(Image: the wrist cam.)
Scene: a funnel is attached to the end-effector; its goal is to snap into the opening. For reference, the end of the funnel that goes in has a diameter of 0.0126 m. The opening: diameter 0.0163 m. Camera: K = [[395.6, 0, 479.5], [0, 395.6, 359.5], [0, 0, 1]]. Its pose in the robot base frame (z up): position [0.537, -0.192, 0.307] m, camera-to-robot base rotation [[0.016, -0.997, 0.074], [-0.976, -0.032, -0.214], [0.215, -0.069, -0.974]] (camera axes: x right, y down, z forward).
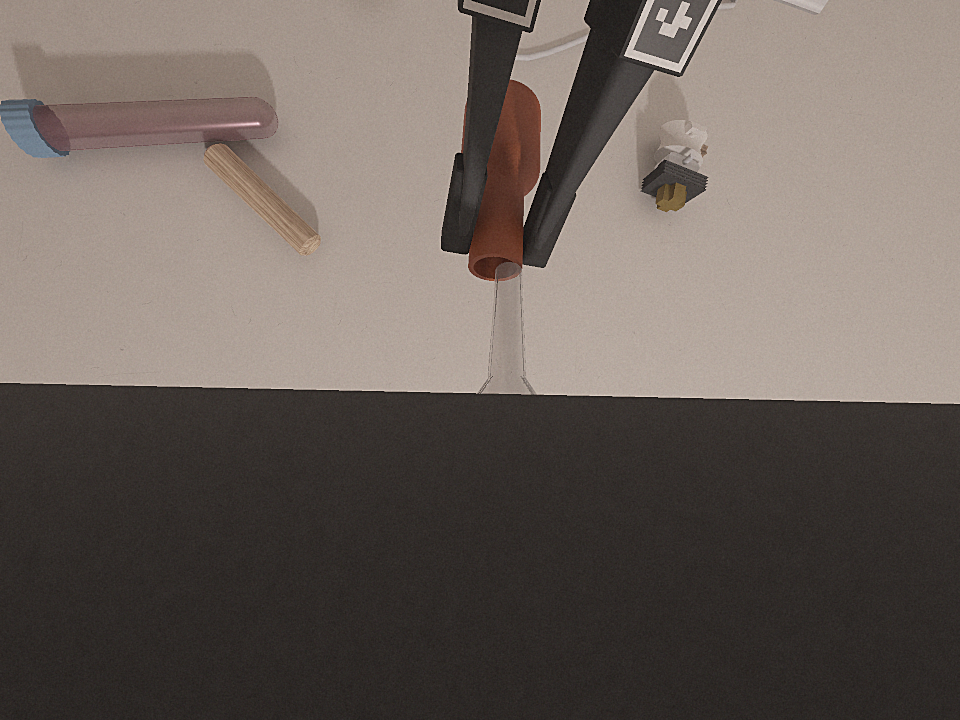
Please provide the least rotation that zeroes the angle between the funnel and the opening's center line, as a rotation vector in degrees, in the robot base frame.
[-1, -13, 3]

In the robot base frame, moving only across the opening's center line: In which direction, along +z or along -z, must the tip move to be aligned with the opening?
-z
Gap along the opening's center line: 1.3 mm
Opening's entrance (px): (495, 268)
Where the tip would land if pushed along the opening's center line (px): (509, 268)

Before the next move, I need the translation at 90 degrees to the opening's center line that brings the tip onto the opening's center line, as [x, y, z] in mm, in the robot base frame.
[0.1, 5.0, -1.5]
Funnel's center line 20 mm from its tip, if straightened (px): (507, 321)

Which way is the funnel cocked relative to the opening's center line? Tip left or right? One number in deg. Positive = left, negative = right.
0.6

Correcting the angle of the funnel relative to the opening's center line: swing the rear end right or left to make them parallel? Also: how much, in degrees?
0.6° left
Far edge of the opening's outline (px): (495, 278)
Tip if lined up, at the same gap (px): (494, 271)
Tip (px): (508, 271)

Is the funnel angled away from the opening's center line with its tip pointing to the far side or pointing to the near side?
Far side

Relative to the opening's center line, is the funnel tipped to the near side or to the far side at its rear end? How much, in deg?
13.8° to the near side
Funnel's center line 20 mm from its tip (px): (508, 314)

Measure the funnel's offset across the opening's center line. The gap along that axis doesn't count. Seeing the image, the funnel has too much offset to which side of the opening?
The right
